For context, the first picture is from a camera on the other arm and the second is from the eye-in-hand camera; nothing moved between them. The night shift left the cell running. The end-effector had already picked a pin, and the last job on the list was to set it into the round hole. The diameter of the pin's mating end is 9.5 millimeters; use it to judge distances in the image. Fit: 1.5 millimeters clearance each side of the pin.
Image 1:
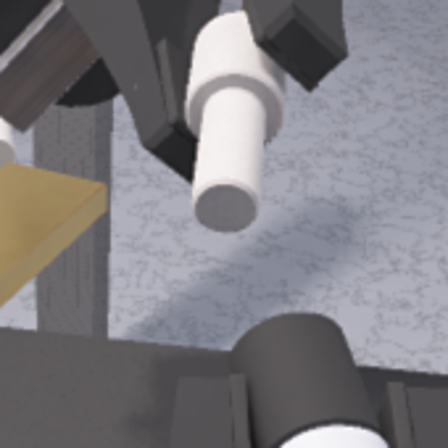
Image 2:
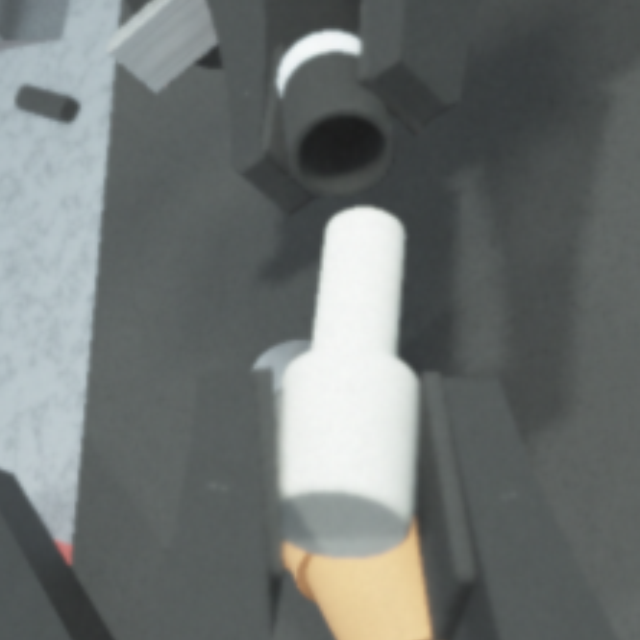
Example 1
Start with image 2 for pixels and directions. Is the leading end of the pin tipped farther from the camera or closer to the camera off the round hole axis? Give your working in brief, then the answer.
Leading end at (365, 232)
30 mm back along its center line: (346, 431)
If it were straight, that would be at (397, 392)
The difference has a component of 35.8 px farther from the camera
At about 6.77 px/mm, that's 35.8 / 6.77 = 5.3 mm
Its tail end leans asin(5.3 / 30) = 10° that way, so its leading end points closer to the camera
Answer: closer
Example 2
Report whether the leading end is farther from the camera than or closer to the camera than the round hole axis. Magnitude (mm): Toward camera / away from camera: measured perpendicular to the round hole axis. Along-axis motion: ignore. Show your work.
Image 2: leading end at (365, 232), round hole at (342, 154)
Image 1: leading end at (225, 208), round hole at (286, 351)
Let g be the gap along the axis, d the offset away from image 2's camera, and s the offset to the right in image 2
s ≈ 1.0 mm
In image 2 it looks 10.0 mm out along the axis: 0.52 g + 0.85 d = 10.0
In image 1 it looks 21.5 mm out along the axis: 0.76 g - 0.63 d - 0.14 s = 21.5
Solving: g = 25.4 mm, d = -3.8 mm
Answer: 3.8 mm closer
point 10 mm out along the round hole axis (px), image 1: (268, 296)
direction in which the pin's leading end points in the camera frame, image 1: [-0.12, 0.69, -0.71]
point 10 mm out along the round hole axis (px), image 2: (349, 193)
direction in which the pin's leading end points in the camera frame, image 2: [0.17, -0.79, 0.58]
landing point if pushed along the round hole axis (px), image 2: (345, 129)
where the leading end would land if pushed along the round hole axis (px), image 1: (266, 339)
